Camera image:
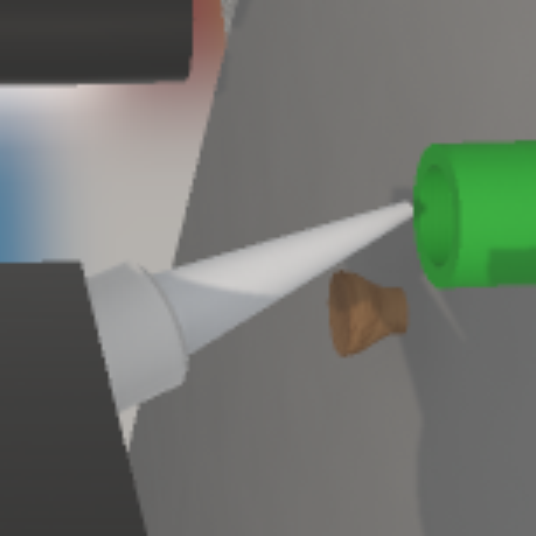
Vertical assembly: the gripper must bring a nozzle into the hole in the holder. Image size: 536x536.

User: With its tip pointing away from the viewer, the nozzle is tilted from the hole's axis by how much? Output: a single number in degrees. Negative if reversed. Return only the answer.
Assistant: 14
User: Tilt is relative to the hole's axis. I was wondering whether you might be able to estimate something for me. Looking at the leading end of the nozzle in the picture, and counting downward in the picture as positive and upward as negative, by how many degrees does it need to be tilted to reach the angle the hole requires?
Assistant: +19°
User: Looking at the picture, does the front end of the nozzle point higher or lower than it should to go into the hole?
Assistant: higher
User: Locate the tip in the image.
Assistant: [408, 209]
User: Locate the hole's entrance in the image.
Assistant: [435, 216]
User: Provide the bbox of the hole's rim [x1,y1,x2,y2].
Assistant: [419, 165, 453, 267]
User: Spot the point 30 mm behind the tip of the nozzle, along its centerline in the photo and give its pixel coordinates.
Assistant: [188, 307]
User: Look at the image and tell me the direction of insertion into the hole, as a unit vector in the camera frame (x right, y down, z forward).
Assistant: [1.00, -0.04, 0.08]
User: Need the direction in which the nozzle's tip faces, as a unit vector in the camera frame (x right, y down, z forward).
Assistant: [0.88, -0.36, 0.30]
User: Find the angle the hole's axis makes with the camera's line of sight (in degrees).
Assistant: 71 degrees
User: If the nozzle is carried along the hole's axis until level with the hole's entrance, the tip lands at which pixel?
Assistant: [434, 208]
